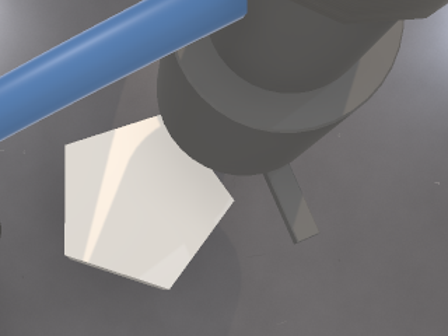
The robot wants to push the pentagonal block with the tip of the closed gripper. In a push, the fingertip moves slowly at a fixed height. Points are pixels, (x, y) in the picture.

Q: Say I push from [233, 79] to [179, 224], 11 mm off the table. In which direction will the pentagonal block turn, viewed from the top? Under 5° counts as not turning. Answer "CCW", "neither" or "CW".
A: CW
